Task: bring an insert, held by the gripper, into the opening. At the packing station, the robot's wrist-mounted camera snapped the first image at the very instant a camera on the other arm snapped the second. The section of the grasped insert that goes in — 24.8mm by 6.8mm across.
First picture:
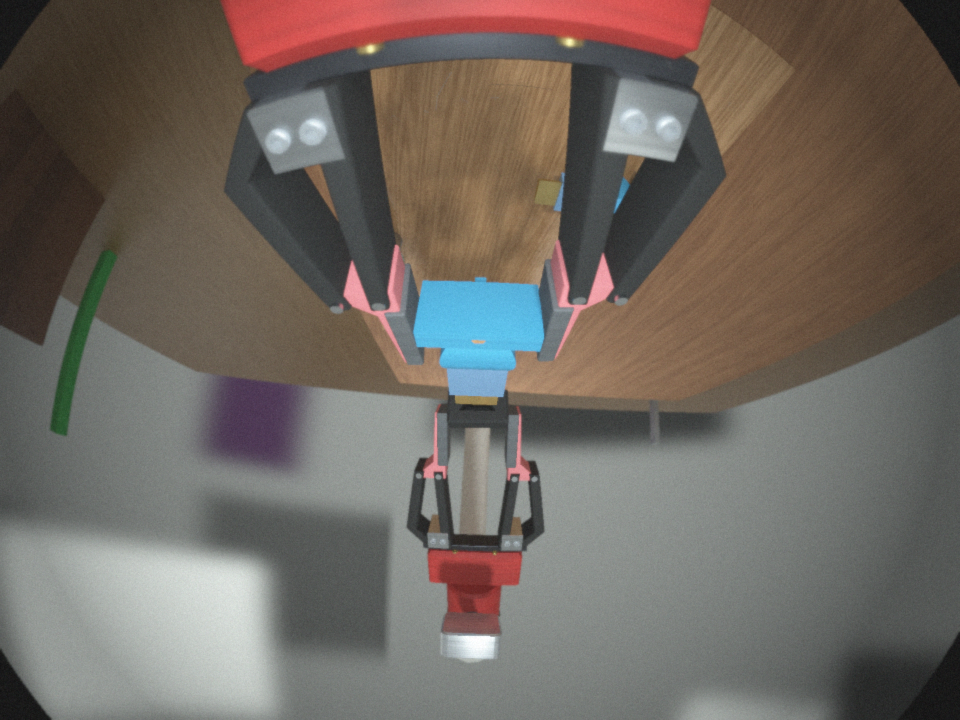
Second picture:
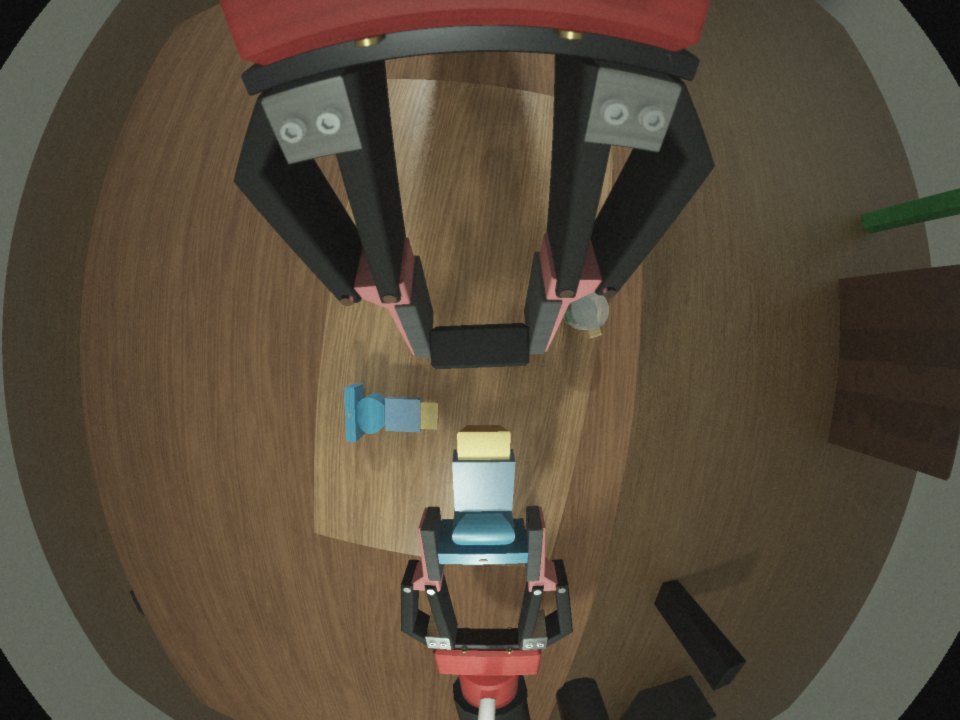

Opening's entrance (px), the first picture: [477, 405]
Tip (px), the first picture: [476, 399]
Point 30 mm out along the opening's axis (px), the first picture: [476, 390]
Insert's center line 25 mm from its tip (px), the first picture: [477, 379]
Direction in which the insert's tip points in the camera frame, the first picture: [-0.01, 0.55, 0.84]
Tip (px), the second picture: [483, 428]
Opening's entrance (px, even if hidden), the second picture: [481, 362]
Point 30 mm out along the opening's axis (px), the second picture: [484, 423]
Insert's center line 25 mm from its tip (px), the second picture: [483, 470]
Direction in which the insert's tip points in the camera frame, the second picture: [-0.01, -0.95, -0.32]
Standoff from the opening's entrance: 30 mm
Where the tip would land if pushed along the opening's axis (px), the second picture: [481, 365]
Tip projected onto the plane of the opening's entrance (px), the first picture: [477, 413]
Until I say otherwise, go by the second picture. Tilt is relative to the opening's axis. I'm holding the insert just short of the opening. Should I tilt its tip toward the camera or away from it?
Away from the camera.
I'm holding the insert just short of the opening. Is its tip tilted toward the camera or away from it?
Toward the camera.
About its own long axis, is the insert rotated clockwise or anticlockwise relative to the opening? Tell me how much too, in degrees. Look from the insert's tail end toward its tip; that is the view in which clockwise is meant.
1° clockwise
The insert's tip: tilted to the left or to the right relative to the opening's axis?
Right
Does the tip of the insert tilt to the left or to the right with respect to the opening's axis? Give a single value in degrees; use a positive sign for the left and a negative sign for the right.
-2
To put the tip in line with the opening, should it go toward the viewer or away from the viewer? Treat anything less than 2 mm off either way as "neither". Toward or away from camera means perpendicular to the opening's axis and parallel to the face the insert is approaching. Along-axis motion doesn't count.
Away
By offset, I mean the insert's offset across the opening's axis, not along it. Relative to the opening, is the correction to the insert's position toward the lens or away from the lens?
Away from the lens
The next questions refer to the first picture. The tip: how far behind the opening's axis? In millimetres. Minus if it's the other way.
-6
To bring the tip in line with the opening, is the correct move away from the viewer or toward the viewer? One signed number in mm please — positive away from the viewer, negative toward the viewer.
+6
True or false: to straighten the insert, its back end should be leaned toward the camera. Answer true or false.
true
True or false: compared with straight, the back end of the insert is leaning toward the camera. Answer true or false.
false
